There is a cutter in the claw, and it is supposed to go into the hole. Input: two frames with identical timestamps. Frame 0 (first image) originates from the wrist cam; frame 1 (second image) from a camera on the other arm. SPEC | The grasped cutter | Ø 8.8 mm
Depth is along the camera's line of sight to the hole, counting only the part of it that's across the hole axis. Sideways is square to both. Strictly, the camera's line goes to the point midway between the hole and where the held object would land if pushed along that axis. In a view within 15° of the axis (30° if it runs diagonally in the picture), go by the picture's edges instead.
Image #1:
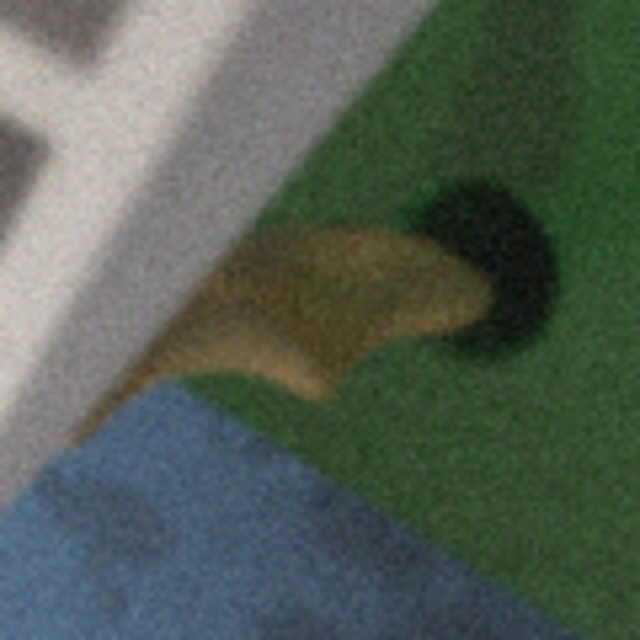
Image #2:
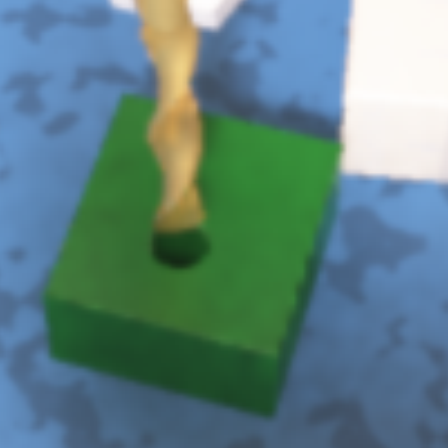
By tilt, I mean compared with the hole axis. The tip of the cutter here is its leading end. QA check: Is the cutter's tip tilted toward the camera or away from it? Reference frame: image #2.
The tip is tilted 8° toward the camera.
